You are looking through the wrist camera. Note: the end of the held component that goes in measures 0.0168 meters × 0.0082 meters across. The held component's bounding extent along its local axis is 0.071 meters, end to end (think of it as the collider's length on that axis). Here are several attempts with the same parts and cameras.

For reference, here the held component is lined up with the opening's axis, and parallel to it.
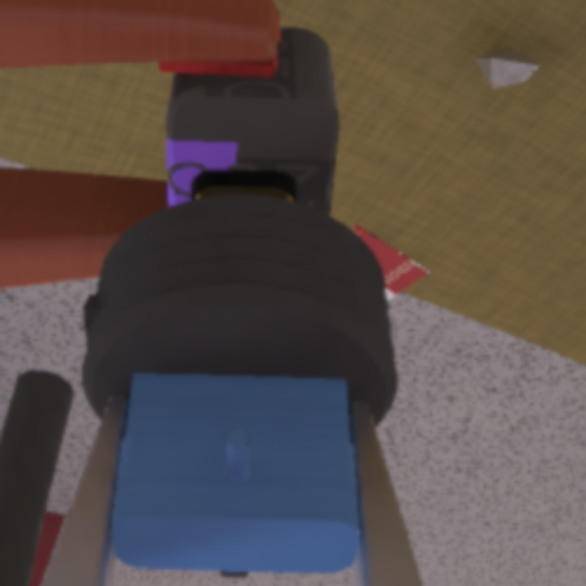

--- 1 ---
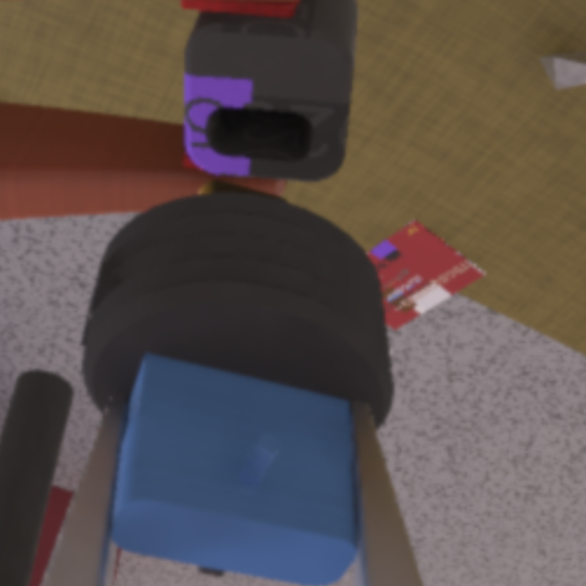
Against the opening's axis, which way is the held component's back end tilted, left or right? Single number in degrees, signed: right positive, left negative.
6

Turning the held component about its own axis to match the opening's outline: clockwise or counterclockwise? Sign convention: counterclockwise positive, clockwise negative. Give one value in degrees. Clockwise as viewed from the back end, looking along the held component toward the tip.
16

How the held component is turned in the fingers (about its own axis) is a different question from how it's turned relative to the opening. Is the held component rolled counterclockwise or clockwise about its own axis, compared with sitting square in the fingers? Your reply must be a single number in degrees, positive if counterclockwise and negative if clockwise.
-16
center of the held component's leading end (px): [244, 205]
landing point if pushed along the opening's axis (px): [252, 169]

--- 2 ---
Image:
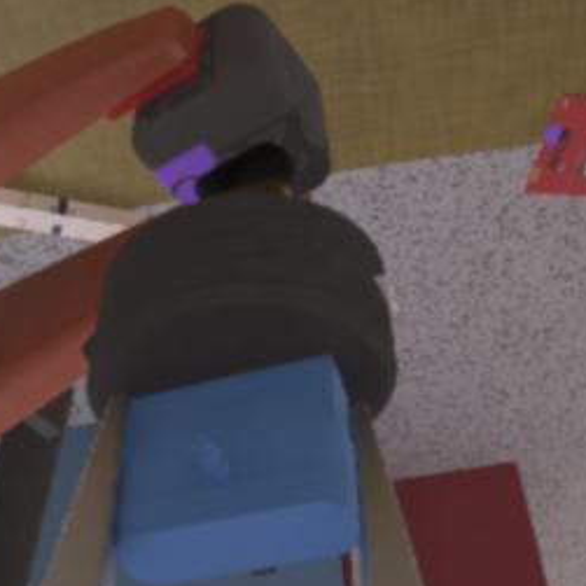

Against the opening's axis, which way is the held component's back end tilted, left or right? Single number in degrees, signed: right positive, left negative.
-1

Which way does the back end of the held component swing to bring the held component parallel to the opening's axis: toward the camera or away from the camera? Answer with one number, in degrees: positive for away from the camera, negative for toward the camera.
2

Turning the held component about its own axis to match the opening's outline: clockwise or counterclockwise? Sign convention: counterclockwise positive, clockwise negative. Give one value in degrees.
15

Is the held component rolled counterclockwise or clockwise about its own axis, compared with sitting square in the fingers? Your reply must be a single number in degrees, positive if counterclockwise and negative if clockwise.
20
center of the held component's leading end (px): [244, 205]
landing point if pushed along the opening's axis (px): [244, 169]

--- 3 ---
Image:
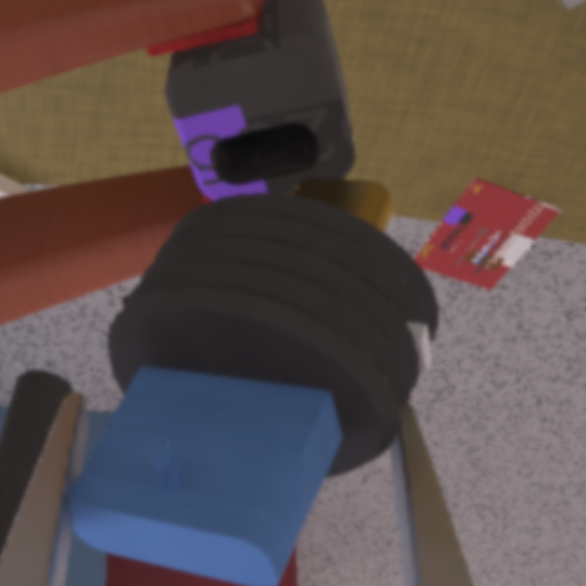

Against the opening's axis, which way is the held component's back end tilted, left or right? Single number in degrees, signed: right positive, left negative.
-22

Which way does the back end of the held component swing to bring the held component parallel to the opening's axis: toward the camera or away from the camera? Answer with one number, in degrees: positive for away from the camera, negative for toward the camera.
-4

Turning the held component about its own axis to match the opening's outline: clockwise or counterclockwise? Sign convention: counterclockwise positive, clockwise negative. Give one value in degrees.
1

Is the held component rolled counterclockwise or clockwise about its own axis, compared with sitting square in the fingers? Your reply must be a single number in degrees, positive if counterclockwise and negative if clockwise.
17
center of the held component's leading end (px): [345, 197]
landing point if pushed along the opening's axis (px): [341, 160]

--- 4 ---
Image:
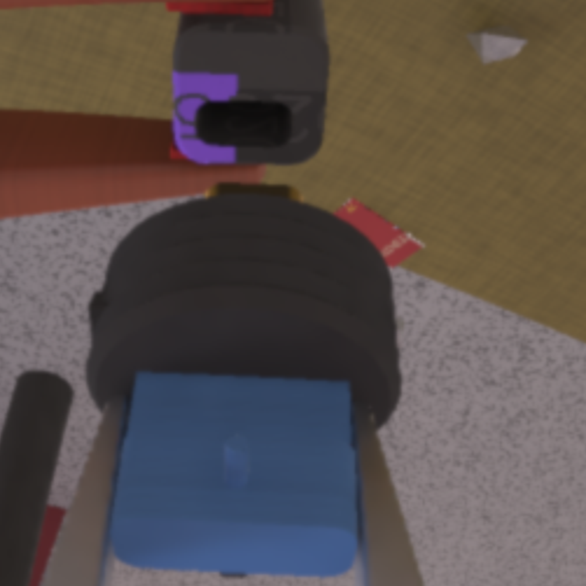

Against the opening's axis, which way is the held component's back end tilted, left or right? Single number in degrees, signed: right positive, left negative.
-2

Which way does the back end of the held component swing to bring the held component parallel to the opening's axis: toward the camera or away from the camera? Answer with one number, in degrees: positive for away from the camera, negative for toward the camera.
-1

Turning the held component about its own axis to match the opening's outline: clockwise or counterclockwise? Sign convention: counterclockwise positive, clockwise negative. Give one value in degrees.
0

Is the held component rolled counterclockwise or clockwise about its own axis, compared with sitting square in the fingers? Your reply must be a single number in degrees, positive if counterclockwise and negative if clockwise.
0
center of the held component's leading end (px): [254, 201]
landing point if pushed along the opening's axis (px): [255, 127]
